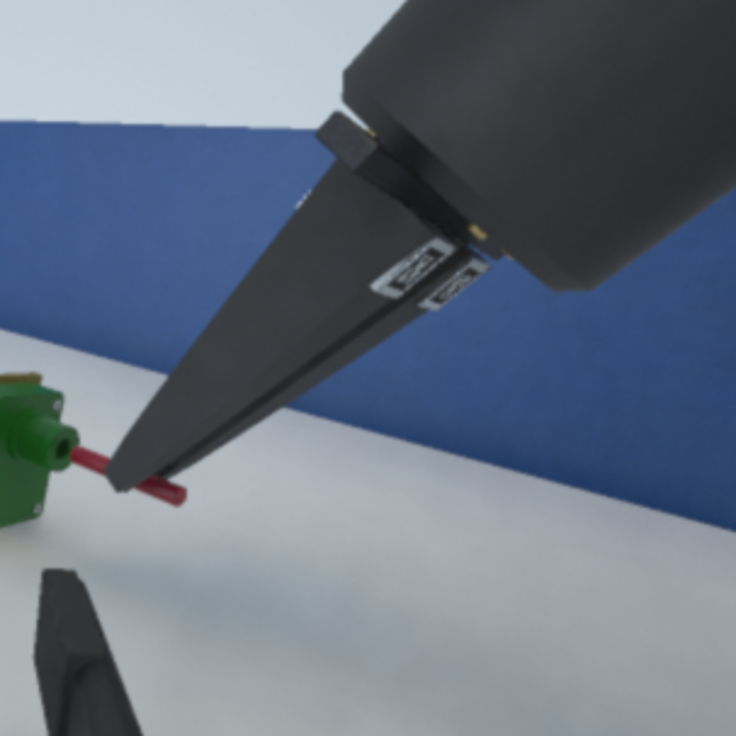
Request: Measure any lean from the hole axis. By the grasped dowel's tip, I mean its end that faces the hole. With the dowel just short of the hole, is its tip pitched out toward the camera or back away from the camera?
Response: Back away from the camera
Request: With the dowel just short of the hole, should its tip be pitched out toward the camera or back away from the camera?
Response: Out toward the camera
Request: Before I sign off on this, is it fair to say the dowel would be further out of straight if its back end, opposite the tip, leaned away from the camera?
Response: No
